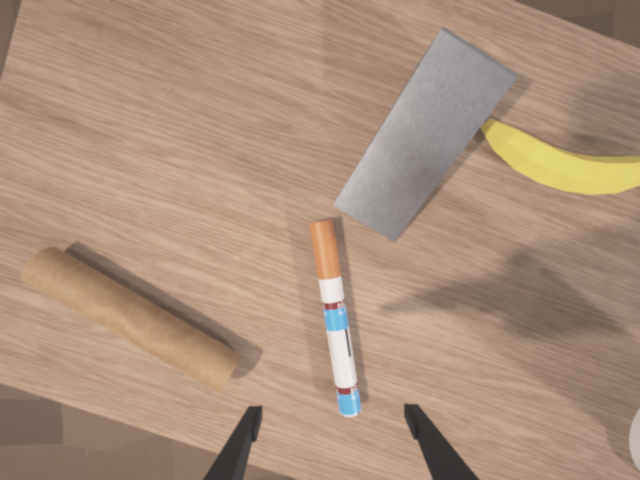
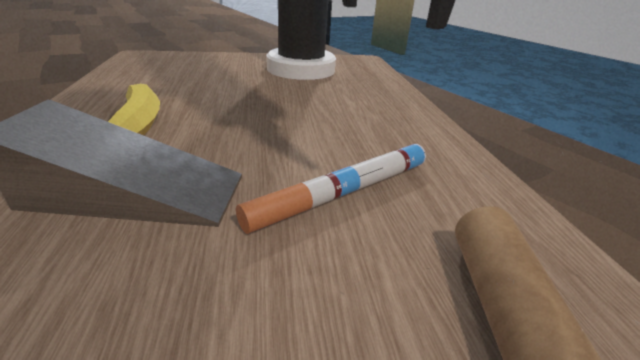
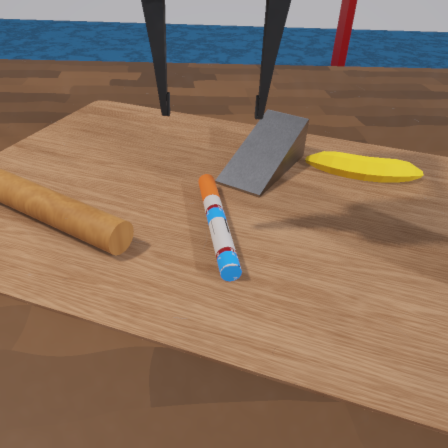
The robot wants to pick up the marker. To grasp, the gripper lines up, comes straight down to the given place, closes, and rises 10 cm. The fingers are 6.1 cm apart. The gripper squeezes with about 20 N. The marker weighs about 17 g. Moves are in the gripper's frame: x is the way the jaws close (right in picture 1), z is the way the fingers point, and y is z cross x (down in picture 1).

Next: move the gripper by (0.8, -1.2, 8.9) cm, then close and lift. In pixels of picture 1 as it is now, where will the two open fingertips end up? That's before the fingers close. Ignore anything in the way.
(295, 318) and (383, 317)

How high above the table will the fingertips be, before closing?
1.6 cm

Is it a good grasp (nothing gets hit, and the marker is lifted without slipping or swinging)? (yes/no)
no

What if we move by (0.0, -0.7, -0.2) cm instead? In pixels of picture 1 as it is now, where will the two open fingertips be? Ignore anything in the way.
(261, 398) and (405, 396)

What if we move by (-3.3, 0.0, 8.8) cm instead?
(236, 336) and (324, 335)

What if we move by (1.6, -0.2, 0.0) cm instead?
(298, 406) and (439, 405)

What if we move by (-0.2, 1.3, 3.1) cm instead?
(269, 400) and (385, 399)
